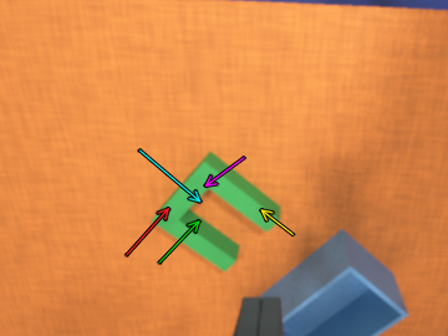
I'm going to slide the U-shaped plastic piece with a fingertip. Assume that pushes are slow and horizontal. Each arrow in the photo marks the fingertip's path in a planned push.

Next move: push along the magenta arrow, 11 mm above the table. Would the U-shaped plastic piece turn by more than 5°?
Yes.

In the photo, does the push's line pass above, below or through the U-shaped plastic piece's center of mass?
Above it

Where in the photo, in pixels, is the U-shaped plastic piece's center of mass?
(212, 209)

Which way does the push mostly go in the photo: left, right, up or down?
left

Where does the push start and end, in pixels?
From (244, 157) to (205, 185)
